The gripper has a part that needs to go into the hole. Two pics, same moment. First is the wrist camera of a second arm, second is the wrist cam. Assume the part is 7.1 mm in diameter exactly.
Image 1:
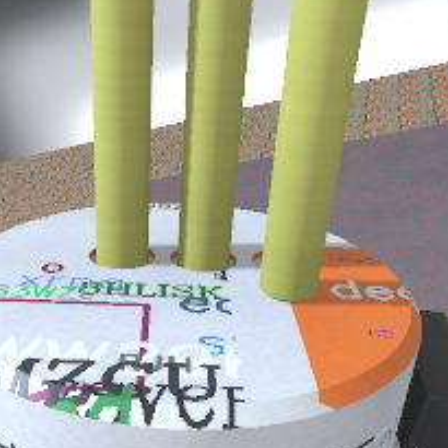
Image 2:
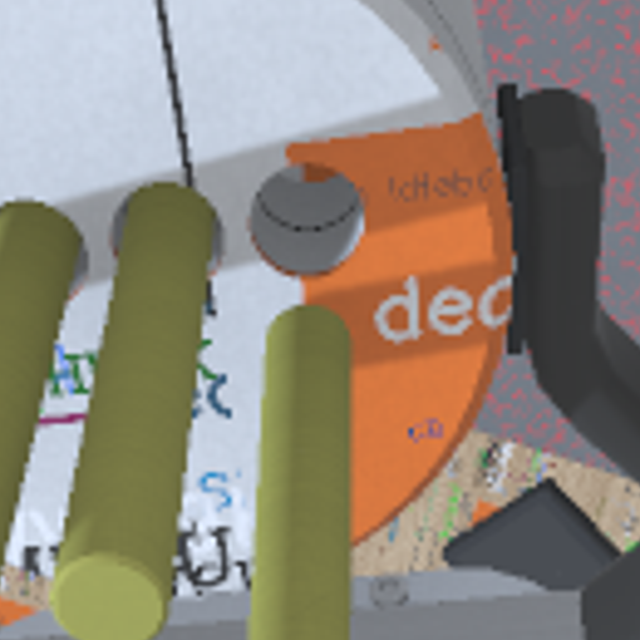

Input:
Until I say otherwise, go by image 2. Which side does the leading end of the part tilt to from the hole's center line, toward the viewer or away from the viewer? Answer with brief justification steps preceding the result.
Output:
If it were straight, the part would be seen about 28° from end-on
It's seen about 34° from end-on
Its tail end leans 34 - 28 = 6° away from the viewer, so its leading end points toward the viewer
So: toward

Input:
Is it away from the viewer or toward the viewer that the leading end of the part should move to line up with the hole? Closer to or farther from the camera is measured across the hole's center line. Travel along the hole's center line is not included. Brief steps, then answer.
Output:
Image 2: leading end at [308, 339], hole at [307, 222]
Image 1: leading end at [287, 288], hole at [284, 261]
Let g be the gap along the axis, d the offset away from image 2's camera, and s the offset to the right in image 2
s ≈ 0.3 mm
In image 2 it looks 8.9 mm out along the axis: 0.42 g + 0.91 d = 8.9
In image 1 it looks -3.2 mm out along the axis: 0.92 g - 0.38 d + 0.02 s = -3.2
Solving: g = 0.5 mm, d = 9.6 mm
So: toward

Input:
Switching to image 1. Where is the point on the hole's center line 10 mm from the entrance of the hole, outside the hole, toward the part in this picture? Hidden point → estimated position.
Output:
[294, 189]

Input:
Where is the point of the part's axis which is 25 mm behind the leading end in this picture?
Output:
[318, 77]

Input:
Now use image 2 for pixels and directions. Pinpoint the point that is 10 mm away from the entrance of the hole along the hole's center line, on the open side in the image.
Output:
[305, 284]

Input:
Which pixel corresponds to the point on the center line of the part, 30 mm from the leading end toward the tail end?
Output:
[301, 592]

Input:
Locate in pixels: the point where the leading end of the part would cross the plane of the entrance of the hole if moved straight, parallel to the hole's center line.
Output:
[308, 337]

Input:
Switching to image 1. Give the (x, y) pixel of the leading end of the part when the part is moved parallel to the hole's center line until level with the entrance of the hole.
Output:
[287, 291]

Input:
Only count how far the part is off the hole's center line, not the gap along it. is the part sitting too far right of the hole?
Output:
yes

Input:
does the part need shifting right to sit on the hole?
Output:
no
